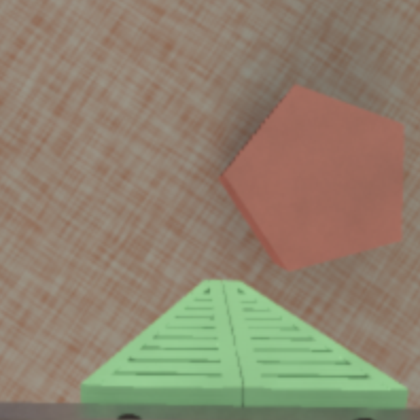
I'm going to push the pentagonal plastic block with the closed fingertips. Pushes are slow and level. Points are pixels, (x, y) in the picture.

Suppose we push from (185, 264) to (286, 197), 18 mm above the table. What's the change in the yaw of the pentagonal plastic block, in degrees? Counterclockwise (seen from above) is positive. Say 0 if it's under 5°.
0
